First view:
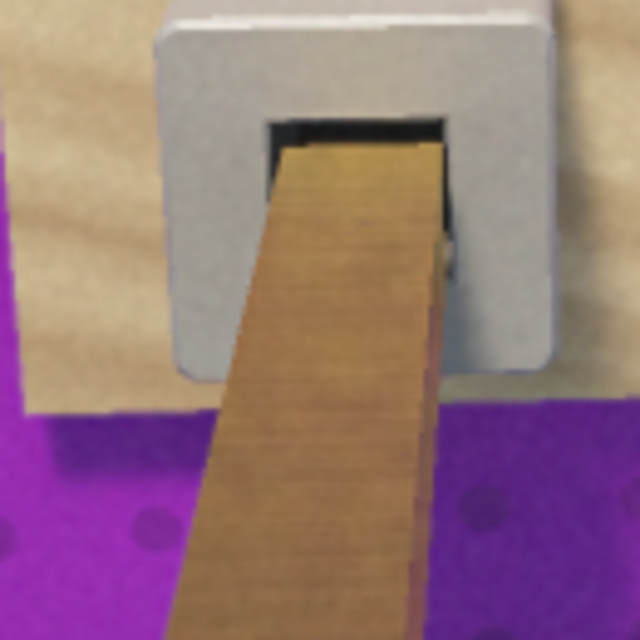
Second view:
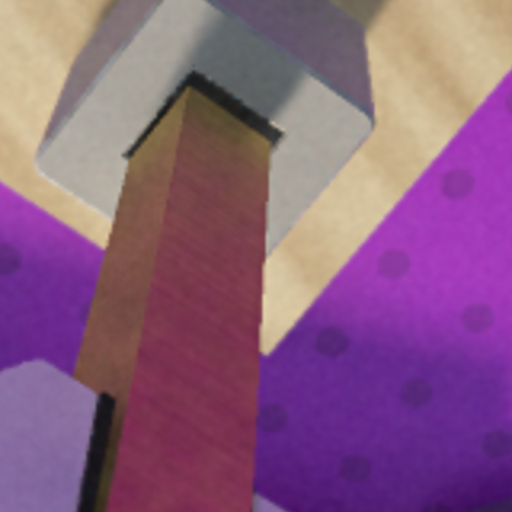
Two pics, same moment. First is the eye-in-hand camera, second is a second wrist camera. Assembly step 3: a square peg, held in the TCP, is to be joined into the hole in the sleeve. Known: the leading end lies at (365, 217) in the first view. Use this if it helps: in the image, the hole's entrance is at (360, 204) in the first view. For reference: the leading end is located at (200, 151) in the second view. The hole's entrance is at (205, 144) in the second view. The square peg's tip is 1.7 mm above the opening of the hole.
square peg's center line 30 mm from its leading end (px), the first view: (316, 553)
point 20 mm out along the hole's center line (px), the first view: (329, 399)
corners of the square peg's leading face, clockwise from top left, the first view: (283, 147), (441, 143), (445, 286), (290, 290)
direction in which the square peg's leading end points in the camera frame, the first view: [-0.07, -0.28, 0.96]
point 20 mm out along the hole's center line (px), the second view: (186, 273)
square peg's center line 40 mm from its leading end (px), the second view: (147, 481)
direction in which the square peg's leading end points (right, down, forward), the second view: [-0.06, -0.28, 0.96]
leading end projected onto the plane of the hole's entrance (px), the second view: (201, 142)
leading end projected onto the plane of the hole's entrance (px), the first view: (367, 203)
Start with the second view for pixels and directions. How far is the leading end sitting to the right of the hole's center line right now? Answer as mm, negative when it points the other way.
-0.3
